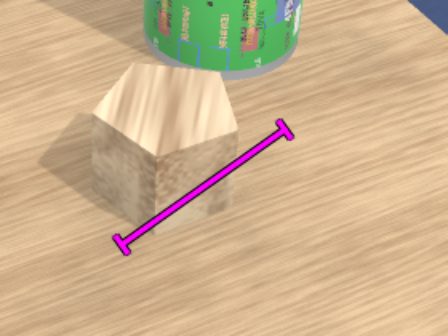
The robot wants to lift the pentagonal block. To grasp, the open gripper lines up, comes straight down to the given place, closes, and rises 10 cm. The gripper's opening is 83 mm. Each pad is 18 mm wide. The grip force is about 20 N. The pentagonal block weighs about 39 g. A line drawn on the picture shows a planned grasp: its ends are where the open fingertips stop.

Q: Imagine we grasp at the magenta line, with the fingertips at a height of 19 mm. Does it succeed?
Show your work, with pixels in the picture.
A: Open fingertips: (121, 244) and (284, 129)
Way in: clear.
The fingers overlap it by 19 mm from their tips.
Width at the pads: 37 mm
Once gripped, the pads press on it about 20° from head-on.
Weight: about 39 g
Center of mass: (166, 145), 20 mm horizontally from the middle of where it's gripped
The pads can hold that.
Answer: Yes.
